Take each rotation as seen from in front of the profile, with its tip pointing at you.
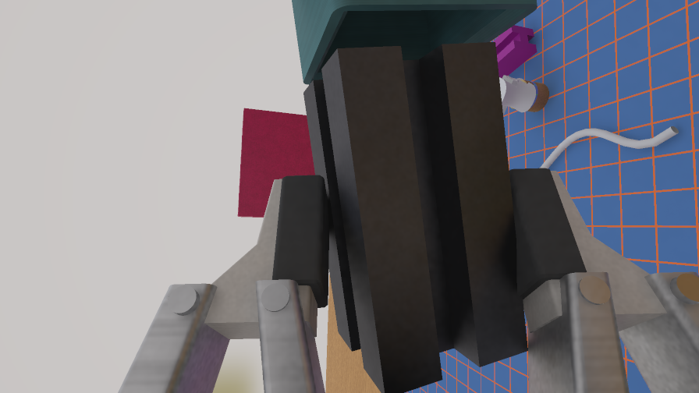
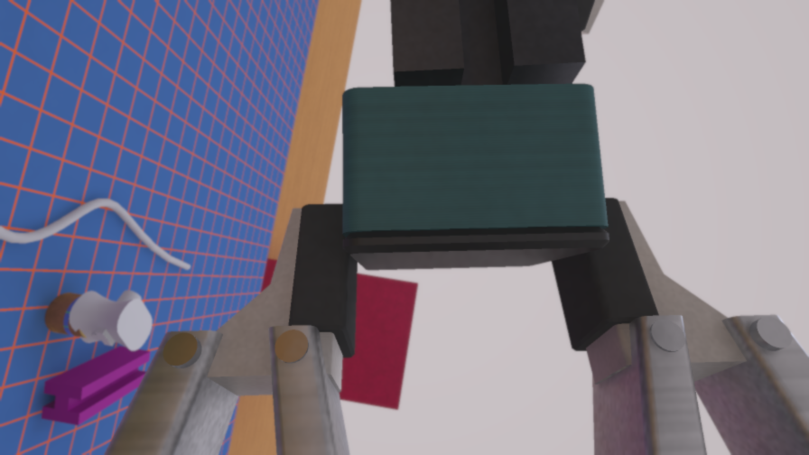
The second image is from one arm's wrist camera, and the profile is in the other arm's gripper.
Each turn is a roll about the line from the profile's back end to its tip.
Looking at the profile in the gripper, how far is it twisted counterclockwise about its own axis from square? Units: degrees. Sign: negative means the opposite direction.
+19
